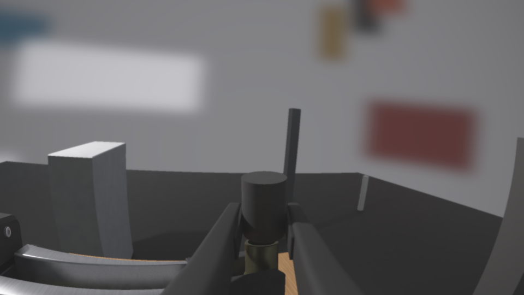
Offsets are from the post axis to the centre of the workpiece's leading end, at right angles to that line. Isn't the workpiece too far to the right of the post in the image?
Yes
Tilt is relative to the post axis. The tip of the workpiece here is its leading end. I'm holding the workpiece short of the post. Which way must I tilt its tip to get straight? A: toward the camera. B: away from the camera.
A
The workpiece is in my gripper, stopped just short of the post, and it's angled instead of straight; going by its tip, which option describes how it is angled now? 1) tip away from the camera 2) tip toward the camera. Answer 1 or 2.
1
